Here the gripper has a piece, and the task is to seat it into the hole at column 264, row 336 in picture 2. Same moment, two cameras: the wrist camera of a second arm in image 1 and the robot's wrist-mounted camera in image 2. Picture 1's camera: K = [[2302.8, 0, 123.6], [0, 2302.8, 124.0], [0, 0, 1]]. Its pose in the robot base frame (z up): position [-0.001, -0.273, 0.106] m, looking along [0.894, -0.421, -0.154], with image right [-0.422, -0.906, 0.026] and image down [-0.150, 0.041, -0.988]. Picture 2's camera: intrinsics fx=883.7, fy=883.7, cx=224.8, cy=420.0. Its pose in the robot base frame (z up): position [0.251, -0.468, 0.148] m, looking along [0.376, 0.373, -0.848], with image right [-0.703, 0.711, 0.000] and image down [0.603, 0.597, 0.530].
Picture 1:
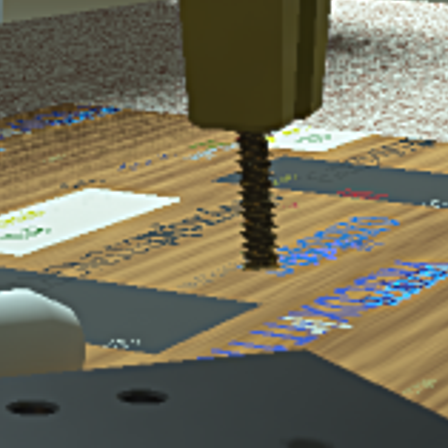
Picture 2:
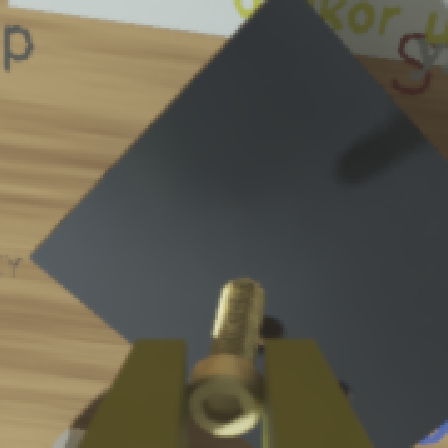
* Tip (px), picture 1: [261, 269]
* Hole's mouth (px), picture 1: [142, 396]
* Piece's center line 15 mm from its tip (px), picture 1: [254, 165]
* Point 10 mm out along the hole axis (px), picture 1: [144, 330]
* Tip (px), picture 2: [244, 296]
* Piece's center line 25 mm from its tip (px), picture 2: [222, 408]
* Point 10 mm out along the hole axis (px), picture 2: [266, 364]
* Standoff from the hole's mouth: 20.0 mm
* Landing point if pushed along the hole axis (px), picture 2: [242, 244]
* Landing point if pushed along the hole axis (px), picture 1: [256, 403]
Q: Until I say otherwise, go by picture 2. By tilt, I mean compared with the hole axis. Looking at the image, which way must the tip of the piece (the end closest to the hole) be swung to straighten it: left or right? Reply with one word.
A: left
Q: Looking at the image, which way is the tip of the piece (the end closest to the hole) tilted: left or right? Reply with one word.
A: right
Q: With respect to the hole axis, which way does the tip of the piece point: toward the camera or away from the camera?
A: Toward
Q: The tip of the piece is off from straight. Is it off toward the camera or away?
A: toward
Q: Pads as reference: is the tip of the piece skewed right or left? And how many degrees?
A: Right, 7°
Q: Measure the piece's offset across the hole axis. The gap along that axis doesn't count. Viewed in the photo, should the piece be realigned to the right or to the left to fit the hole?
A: Right
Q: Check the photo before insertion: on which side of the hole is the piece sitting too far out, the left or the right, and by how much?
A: The left, 2.6 mm
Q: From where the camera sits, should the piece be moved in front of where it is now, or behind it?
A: behind
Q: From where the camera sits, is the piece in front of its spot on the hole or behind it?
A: in front
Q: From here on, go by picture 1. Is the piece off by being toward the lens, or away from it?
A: Toward the lens, 1.3 mm.
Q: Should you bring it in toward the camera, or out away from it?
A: Out away from it
